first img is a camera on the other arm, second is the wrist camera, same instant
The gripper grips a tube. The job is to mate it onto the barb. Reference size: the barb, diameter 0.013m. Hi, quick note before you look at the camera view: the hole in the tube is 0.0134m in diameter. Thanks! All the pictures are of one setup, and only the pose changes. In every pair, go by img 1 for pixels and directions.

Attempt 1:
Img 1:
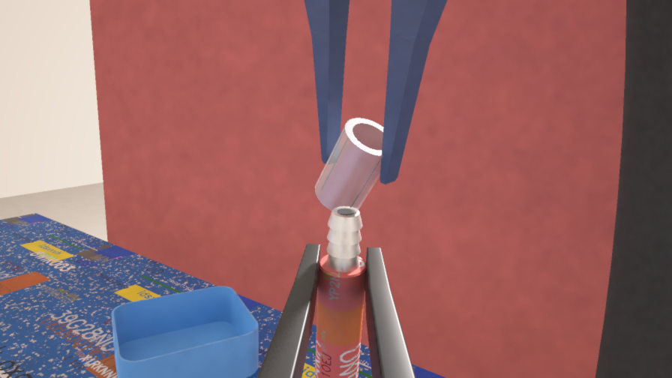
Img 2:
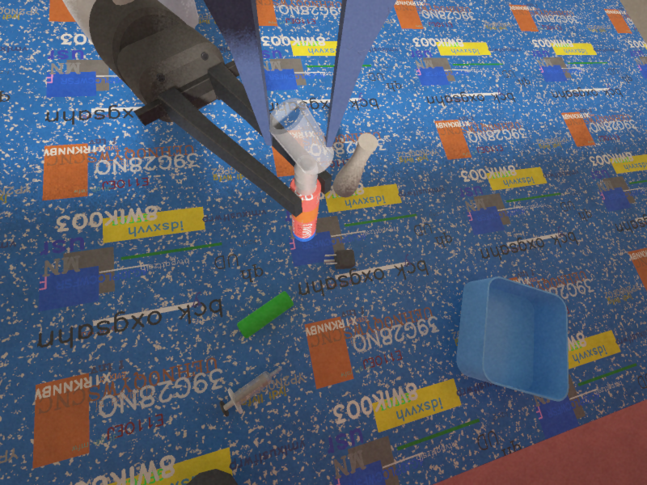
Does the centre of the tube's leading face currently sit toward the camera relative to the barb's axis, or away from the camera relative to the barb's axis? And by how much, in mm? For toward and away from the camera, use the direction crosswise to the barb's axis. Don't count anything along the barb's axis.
4 mm away
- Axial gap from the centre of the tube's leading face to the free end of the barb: 5 mm

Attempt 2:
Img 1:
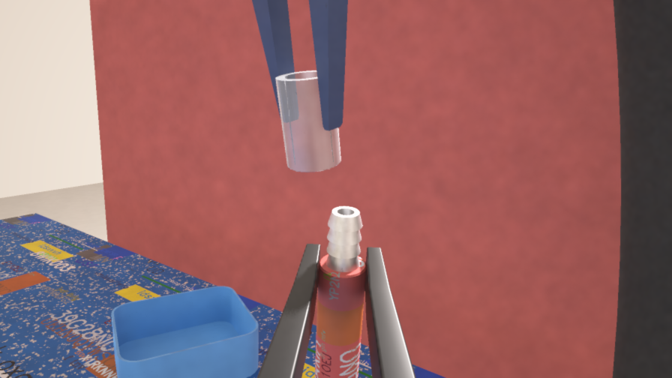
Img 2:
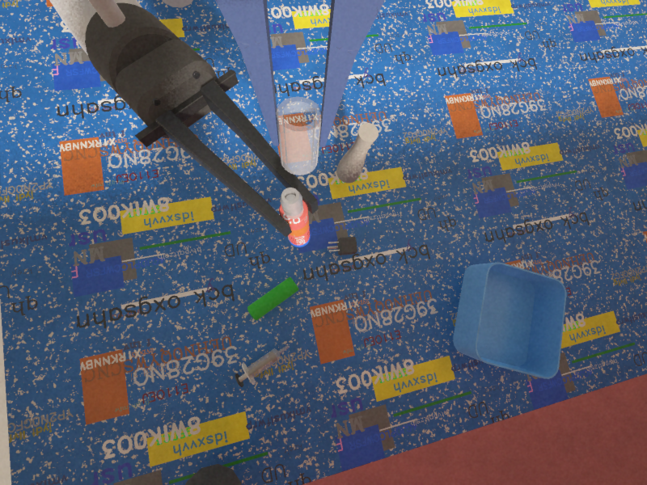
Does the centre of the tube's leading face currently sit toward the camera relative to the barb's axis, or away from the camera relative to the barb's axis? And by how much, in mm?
3 mm toward
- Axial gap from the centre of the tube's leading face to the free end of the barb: 19 mm
